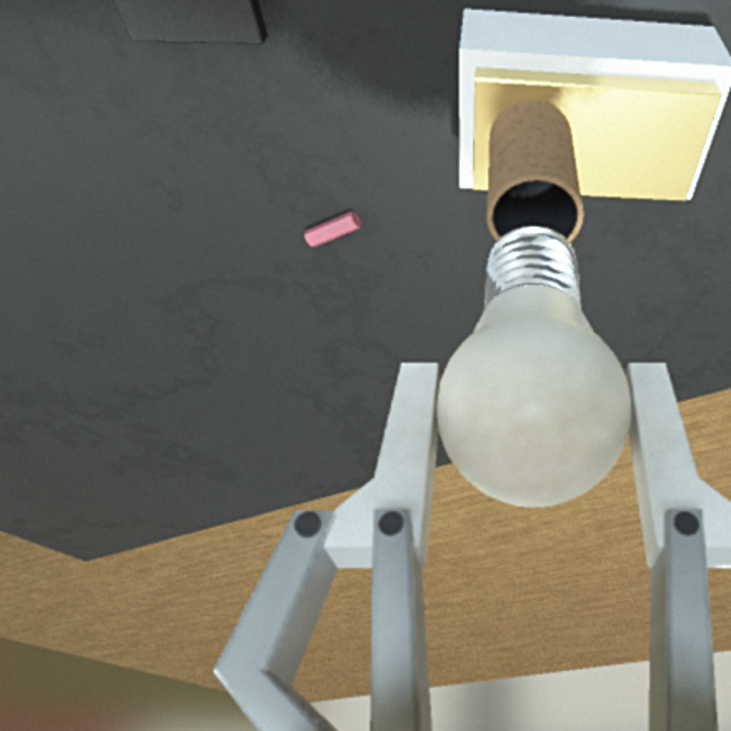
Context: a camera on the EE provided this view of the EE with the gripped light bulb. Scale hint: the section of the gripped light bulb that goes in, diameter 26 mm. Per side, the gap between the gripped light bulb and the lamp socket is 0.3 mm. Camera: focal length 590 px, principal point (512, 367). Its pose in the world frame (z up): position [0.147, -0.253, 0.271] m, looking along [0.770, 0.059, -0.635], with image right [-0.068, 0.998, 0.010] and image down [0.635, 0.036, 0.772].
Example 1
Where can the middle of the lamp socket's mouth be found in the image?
(535, 217)
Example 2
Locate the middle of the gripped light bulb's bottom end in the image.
(532, 262)
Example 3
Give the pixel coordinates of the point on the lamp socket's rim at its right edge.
(578, 215)
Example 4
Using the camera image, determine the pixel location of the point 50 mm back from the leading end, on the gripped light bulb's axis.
(533, 395)
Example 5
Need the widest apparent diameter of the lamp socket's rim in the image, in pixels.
86 px
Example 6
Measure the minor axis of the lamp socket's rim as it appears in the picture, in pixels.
71 px
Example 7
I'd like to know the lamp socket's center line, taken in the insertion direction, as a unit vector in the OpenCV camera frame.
[-0.01, -0.77, 0.64]
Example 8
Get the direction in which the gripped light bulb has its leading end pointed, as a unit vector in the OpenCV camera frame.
[0.02, -0.73, 0.68]
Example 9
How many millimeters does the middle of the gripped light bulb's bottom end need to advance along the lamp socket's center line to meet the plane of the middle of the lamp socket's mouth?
21 mm
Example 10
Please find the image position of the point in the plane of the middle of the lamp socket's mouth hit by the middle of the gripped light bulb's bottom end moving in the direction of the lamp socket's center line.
(530, 218)
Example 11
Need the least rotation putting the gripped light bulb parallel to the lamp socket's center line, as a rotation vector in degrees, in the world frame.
[-2, 3, 0]
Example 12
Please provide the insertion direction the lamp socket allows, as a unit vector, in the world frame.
[0.00, 0.00, -1.00]
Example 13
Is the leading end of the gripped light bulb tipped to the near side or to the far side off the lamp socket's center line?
far side
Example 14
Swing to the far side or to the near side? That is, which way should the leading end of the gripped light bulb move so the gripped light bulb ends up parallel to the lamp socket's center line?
near side
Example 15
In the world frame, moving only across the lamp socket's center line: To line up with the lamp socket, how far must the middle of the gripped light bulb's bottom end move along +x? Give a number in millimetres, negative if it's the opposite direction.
0
